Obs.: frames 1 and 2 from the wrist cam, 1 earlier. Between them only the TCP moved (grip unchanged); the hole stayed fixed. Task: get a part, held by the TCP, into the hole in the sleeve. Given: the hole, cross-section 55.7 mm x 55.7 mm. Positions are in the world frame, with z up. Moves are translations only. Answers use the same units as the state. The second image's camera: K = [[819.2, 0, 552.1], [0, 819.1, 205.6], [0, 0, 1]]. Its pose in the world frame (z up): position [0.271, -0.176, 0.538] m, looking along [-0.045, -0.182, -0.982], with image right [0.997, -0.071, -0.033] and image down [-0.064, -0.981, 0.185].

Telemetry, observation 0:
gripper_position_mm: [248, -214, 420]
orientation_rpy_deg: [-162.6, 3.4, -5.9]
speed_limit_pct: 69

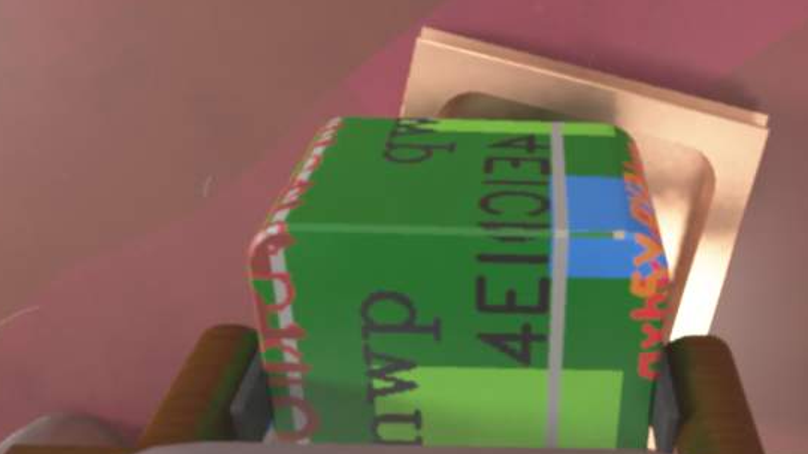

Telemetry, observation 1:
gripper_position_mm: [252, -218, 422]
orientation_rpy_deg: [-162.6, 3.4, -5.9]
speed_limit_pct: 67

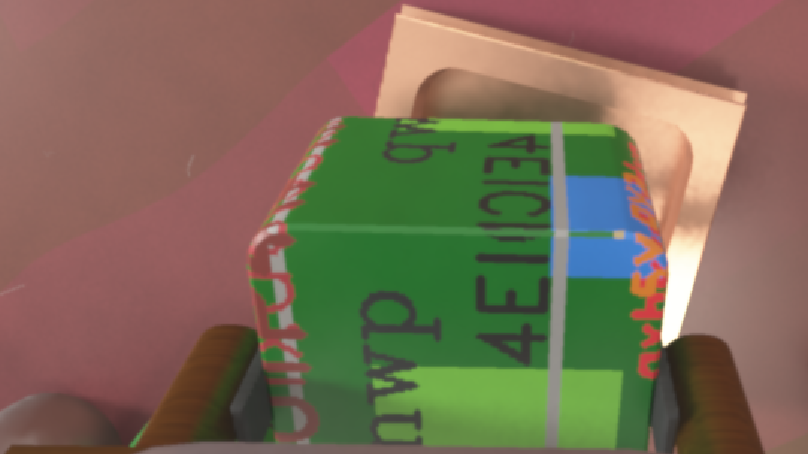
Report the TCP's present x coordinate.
252
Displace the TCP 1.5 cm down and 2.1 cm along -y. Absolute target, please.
[252, -239, 407]
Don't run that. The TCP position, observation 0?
[248, -214, 420]
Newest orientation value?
[-162.6, 3.4, -5.9]
